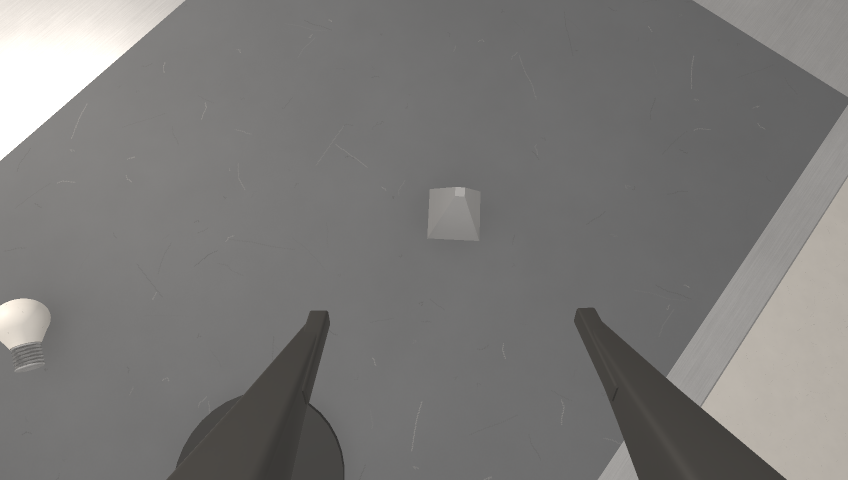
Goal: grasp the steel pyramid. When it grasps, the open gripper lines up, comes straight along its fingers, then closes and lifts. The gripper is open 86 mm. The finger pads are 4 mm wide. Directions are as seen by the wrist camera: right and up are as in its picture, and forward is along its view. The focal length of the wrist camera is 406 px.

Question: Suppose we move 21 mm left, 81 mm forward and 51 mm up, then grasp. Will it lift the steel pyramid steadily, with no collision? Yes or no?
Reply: Yes

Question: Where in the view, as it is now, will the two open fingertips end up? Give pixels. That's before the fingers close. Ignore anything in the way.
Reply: [326, 196] and [482, 195]

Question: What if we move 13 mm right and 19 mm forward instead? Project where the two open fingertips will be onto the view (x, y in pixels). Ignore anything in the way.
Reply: [372, 307] and [588, 305]

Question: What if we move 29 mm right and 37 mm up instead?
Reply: [413, 212] and [658, 210]

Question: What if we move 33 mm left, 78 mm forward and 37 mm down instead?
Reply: [301, 358] and [459, 356]
